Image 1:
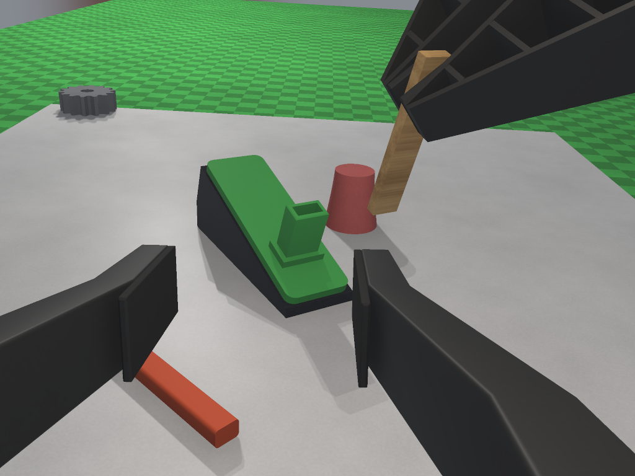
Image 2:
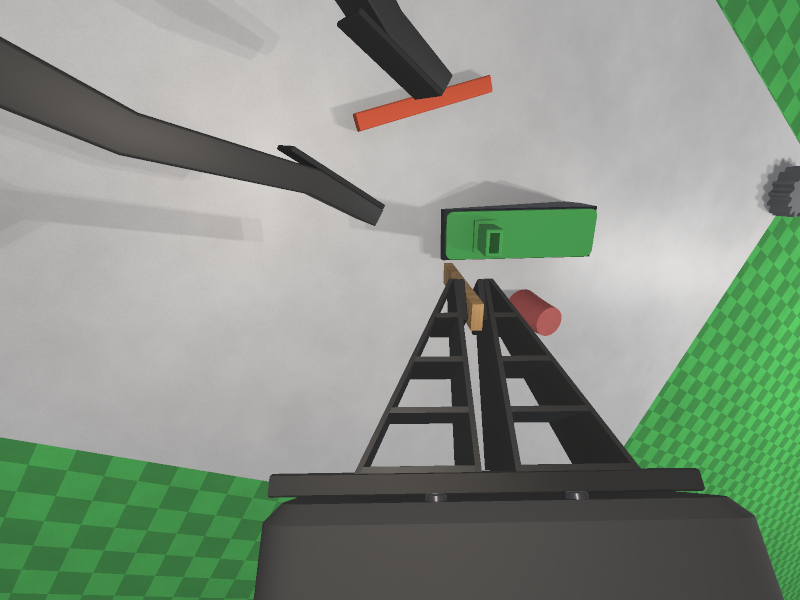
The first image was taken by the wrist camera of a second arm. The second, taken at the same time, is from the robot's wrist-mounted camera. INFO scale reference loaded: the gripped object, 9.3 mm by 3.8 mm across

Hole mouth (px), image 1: [307, 209]
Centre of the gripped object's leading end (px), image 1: [381, 209]
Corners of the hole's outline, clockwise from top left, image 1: [292, 206], [316, 202], [323, 211], [298, 215]
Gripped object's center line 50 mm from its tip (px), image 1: [431, 67]
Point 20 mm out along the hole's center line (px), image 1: [319, 164]
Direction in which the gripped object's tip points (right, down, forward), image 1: [-0.20, 0.75, 0.63]
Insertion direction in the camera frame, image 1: [-0.22, 0.73, 0.65]
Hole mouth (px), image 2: [494, 243]
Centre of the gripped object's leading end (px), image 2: [447, 272]
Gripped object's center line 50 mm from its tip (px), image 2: [474, 312]
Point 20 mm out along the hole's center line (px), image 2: [505, 251]
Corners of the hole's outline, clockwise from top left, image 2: [490, 233], [500, 232], [498, 253], [488, 253]
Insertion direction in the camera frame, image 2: [-0.02, -0.34, 0.94]
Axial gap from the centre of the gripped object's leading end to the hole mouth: 20.0 mm
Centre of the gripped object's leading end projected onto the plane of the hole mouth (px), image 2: [442, 262]
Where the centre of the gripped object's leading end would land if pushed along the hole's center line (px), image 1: [365, 253]
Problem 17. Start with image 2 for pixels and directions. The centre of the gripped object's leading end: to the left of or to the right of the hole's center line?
Left
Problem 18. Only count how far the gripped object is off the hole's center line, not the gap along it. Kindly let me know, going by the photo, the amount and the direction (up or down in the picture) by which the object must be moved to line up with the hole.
Up, 9.6 mm
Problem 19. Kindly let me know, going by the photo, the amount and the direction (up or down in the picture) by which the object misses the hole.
Down, 9.6 mm
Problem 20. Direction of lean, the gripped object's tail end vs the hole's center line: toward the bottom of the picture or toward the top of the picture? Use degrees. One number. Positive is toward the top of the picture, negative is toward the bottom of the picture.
0
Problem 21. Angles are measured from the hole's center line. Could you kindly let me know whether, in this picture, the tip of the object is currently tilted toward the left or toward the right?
The tip is tilted toward the left.
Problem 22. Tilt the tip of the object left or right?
Right
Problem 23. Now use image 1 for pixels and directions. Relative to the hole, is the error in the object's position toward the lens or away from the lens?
Toward the lens
